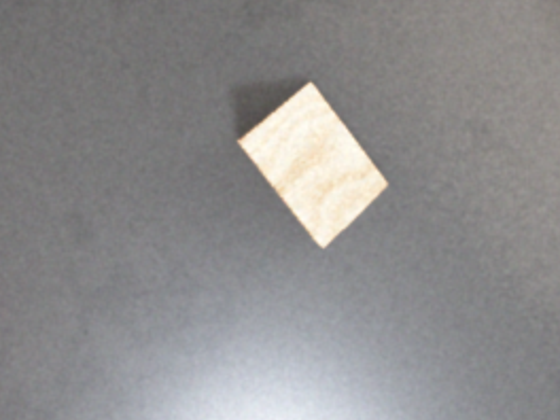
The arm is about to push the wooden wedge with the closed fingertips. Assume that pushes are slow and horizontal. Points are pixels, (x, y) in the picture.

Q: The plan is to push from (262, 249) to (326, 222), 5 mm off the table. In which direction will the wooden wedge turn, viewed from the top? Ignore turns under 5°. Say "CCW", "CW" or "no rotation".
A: CCW
